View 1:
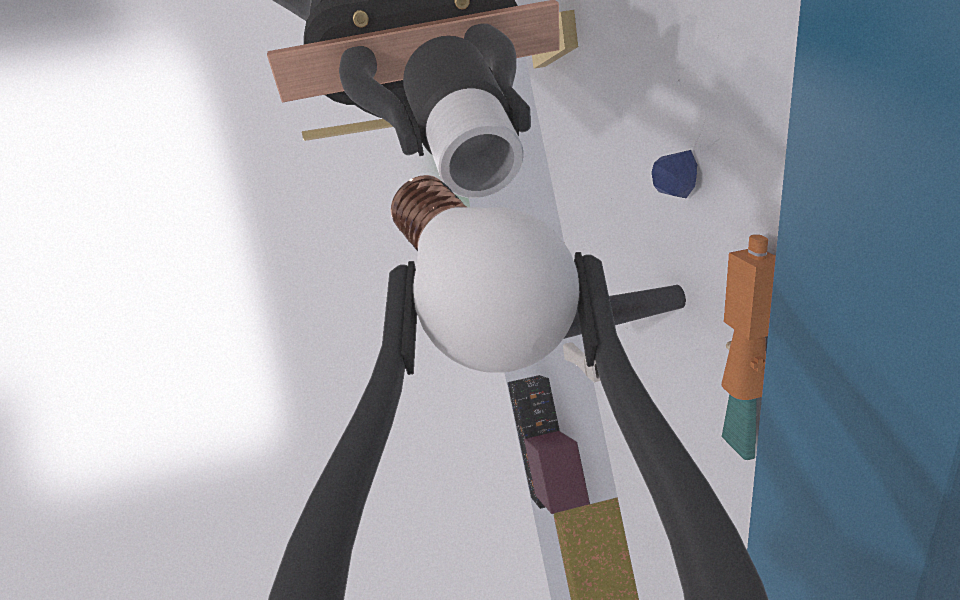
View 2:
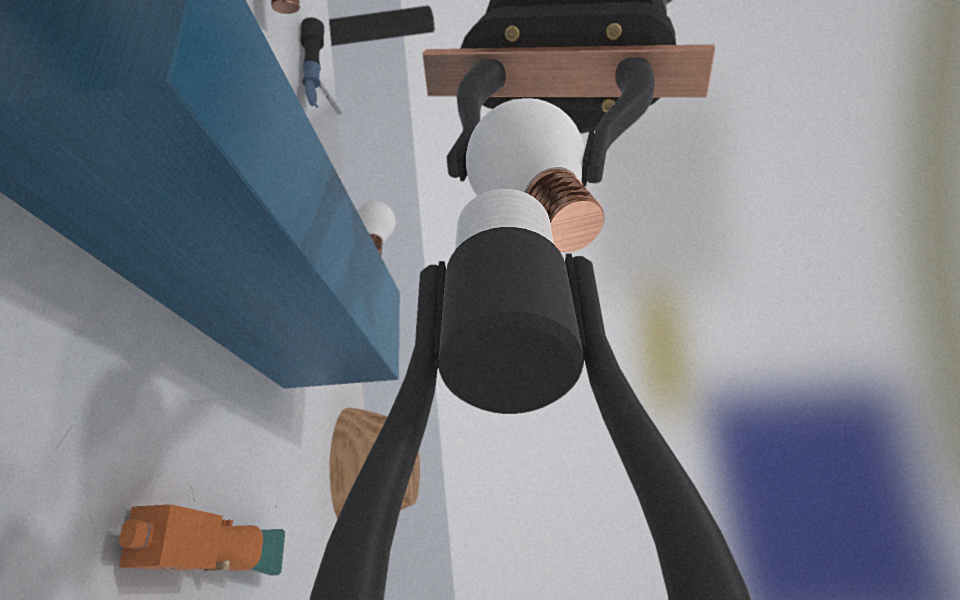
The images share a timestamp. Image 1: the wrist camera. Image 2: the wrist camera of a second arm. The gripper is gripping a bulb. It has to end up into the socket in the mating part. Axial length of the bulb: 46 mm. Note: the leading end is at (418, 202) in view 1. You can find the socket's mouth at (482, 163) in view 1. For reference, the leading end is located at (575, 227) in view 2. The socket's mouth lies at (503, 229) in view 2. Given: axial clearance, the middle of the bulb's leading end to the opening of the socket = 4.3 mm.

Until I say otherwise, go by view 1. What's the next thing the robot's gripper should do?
Swing the bulb's tail end 17° to the left, pivoting on its leading end. Shift the bulb 16 mm to the right and 1 mm toward the viewer. Then guide it straight in.
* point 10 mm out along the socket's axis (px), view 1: (493, 191)
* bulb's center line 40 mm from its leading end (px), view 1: (521, 319)
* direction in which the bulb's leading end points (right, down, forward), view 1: [-0.50, -0.61, 0.62]
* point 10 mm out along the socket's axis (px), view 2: (501, 204)
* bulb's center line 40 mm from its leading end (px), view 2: (513, 146)
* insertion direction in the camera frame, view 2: [-0.02, 0.64, -0.77]
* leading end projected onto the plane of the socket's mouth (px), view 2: (578, 238)
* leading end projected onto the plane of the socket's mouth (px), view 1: (415, 190)
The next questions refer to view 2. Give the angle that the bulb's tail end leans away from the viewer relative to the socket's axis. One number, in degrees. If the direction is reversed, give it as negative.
-4
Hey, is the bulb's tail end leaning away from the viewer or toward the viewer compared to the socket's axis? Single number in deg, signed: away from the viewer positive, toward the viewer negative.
-4
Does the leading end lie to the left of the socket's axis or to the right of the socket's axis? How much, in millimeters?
right, 15 mm
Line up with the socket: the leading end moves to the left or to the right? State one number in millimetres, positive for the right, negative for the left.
-15
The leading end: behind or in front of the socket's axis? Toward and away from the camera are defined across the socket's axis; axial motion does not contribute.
behind
